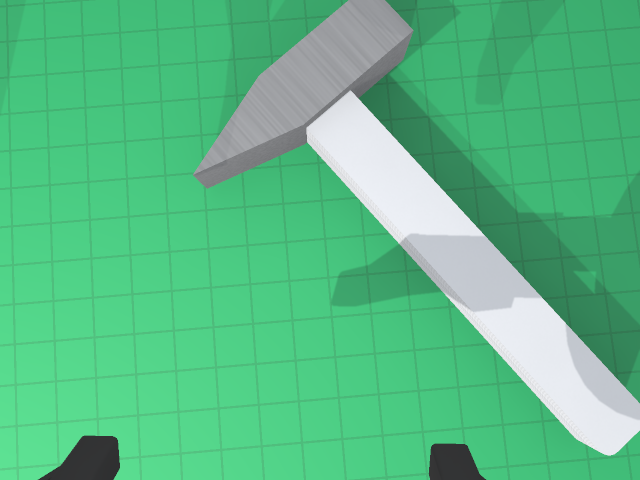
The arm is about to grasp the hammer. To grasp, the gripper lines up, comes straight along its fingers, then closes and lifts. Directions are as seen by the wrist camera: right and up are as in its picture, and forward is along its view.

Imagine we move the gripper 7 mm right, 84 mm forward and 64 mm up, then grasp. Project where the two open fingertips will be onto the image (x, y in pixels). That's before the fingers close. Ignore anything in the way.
(215, 214) and (405, 218)

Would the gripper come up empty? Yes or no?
Yes

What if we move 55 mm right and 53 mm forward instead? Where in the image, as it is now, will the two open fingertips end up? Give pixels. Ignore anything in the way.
(331, 392) and (553, 397)

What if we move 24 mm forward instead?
(149, 421) and (413, 426)

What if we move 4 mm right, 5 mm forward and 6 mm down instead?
(140, 467) and (438, 474)

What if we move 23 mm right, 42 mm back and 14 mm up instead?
(162, 468) and (612, 478)

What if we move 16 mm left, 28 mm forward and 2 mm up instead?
(102, 408) and (358, 414)

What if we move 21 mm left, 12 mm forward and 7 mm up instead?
(60, 409) and (344, 416)
